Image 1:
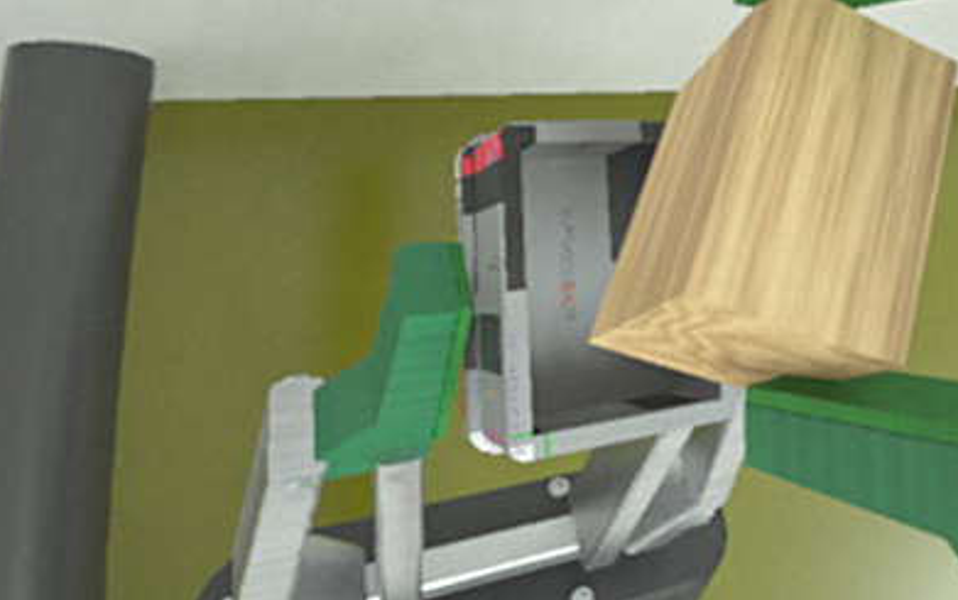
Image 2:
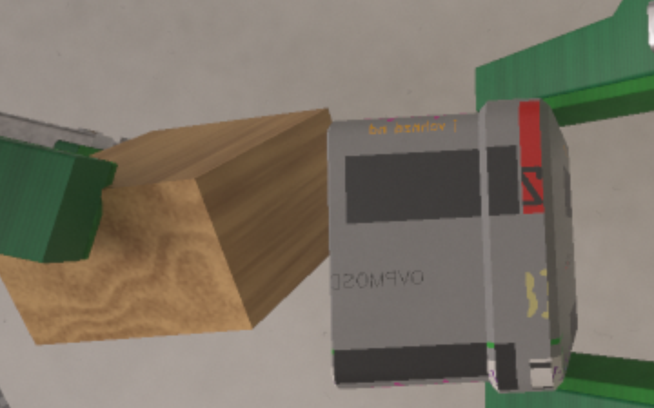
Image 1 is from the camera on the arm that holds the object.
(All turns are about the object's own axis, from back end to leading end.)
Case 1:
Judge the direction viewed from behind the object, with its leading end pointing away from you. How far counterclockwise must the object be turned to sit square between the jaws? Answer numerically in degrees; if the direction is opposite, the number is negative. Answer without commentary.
24

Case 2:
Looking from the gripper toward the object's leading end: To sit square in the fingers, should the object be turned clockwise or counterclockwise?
Counterclockwise
